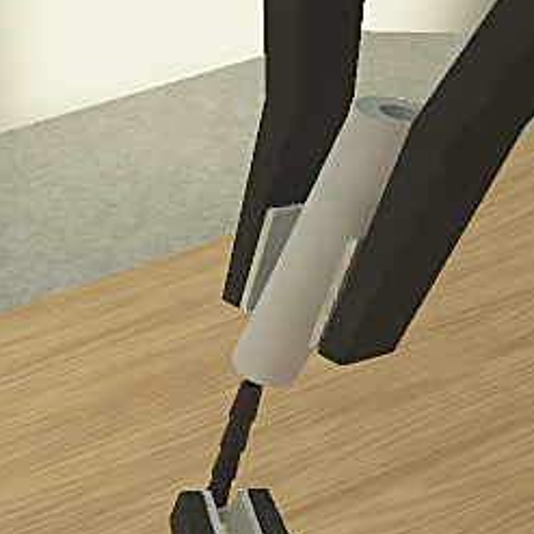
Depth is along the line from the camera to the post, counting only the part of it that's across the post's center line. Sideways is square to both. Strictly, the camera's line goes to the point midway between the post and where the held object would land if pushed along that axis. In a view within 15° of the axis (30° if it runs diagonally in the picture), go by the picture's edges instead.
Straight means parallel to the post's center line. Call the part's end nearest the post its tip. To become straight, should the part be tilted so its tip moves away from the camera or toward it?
It should be tilted so its tip moves toward the camera.
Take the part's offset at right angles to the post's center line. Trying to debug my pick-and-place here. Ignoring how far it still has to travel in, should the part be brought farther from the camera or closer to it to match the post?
Farther
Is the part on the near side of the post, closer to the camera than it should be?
Yes
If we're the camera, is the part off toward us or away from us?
toward us
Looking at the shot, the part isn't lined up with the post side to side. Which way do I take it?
Left
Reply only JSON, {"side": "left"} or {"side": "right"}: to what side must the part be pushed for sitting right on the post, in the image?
{"side": "left"}
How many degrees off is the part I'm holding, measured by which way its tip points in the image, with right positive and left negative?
-9°
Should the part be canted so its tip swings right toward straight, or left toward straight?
Right
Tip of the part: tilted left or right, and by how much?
Left by 9°
